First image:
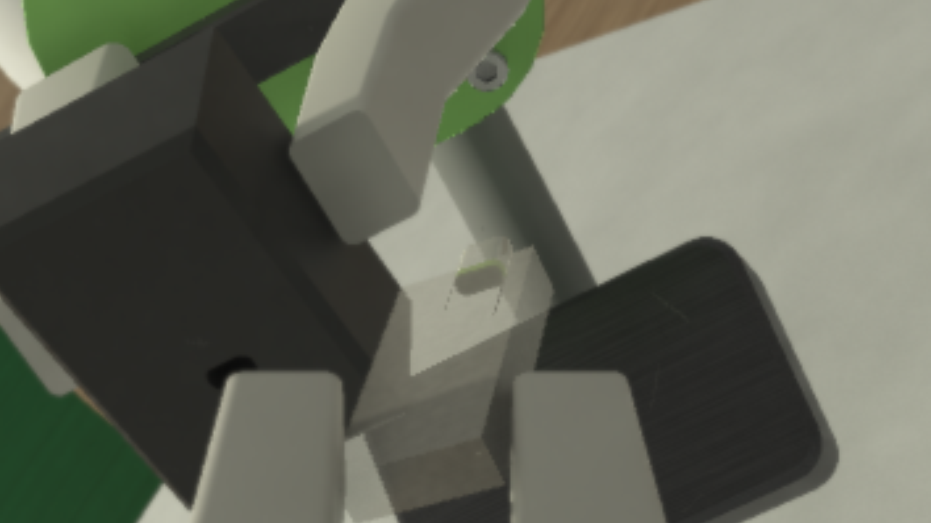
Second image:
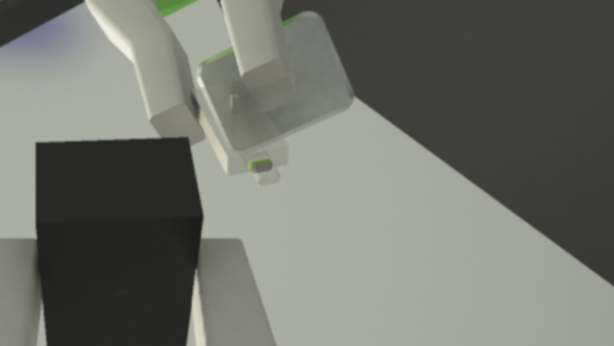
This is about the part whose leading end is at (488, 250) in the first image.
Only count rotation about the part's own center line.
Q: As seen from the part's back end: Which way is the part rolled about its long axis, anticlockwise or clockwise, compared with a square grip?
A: Anticlockwise
